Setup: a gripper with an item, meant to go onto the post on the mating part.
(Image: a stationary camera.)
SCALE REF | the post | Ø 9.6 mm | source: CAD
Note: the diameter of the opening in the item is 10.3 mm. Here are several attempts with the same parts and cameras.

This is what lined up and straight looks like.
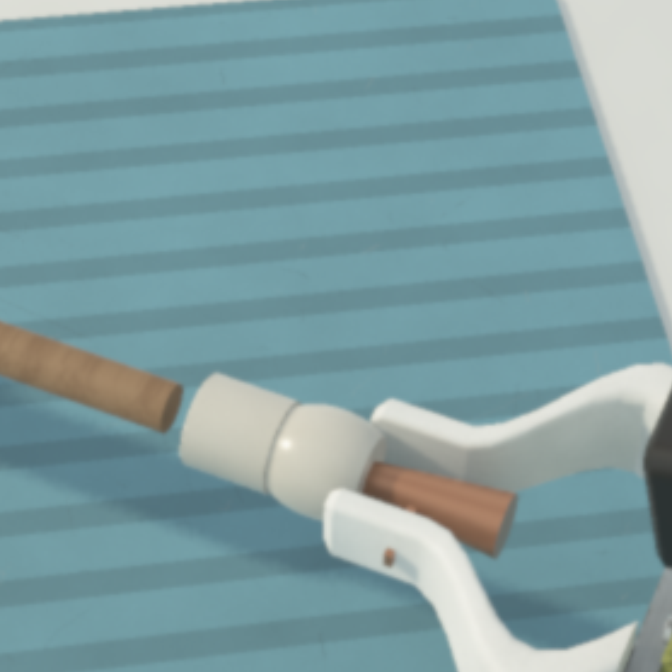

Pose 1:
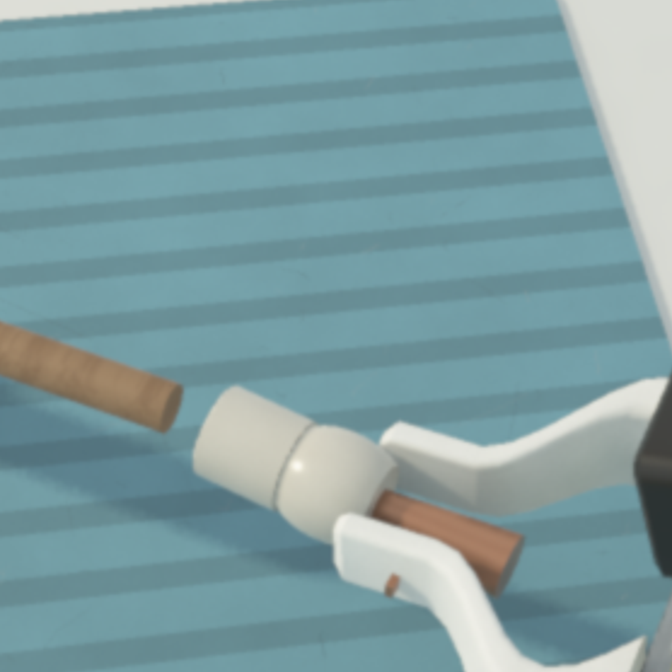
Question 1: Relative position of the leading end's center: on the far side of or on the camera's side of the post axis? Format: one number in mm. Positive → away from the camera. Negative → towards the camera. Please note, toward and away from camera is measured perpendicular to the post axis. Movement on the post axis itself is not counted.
+1
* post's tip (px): [171, 408]

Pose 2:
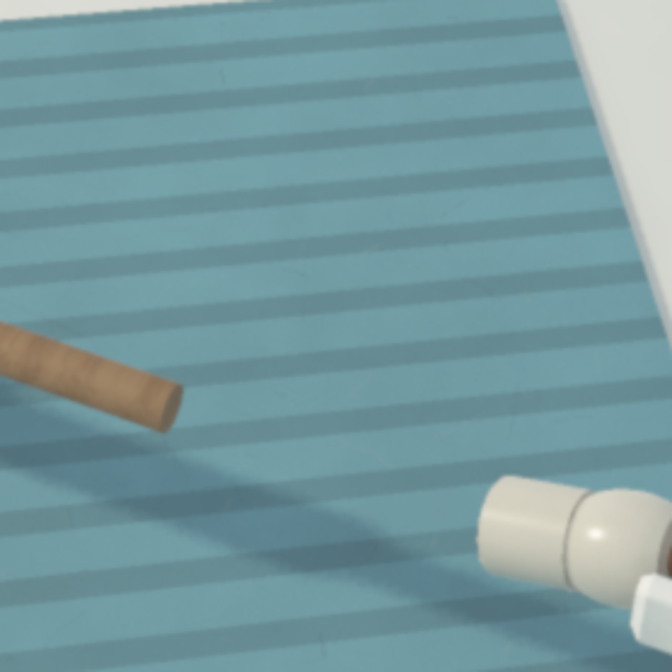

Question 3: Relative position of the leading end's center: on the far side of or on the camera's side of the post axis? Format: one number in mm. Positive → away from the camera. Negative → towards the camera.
0
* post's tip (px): [171, 408]

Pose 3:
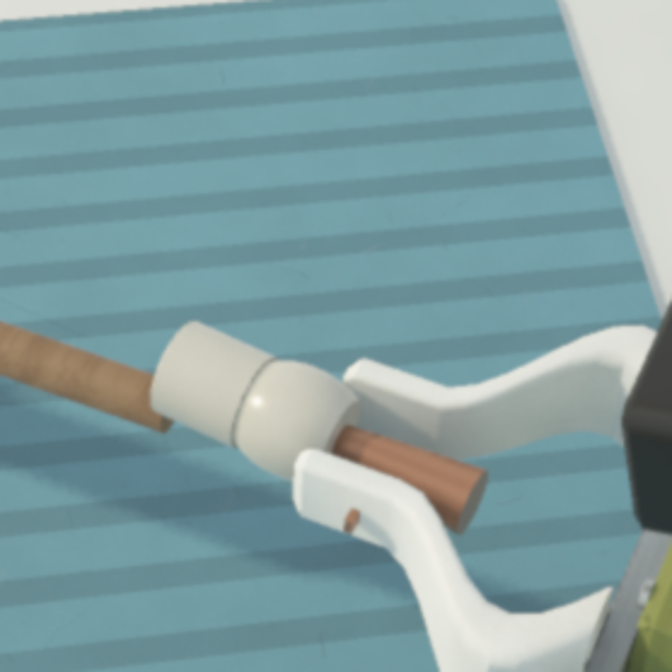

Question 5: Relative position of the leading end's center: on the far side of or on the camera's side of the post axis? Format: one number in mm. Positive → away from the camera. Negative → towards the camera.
-11
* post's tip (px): [171, 408]

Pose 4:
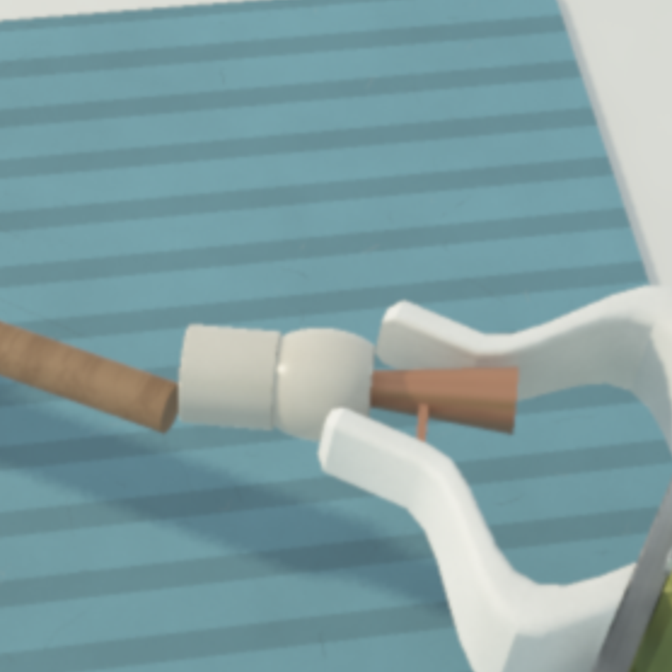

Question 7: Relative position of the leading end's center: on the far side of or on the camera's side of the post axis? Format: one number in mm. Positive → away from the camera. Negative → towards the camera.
-8
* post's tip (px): [171, 408]

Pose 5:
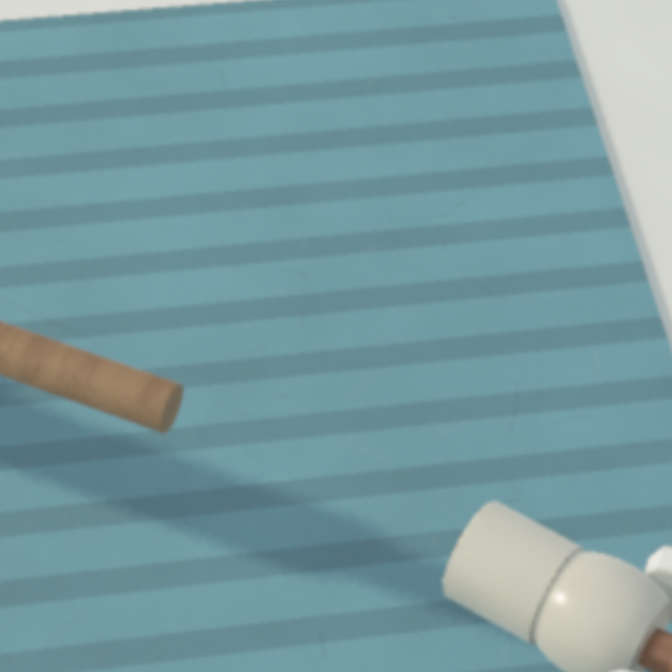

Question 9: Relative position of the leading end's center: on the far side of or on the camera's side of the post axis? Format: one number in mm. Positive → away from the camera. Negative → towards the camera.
-29
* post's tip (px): [171, 408]

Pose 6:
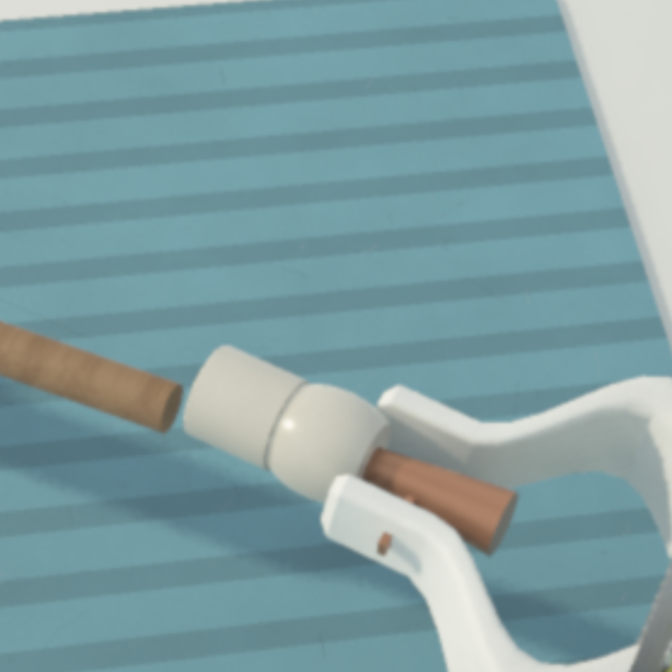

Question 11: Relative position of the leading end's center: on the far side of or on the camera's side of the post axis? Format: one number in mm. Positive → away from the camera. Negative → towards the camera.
-4
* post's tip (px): [171, 408]

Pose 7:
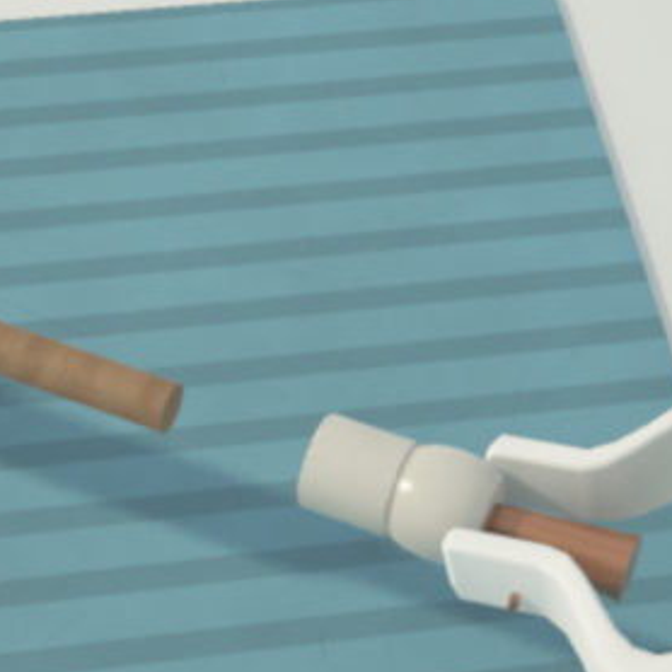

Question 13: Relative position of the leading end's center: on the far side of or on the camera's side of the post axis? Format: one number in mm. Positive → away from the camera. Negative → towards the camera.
0
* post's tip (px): [171, 408]
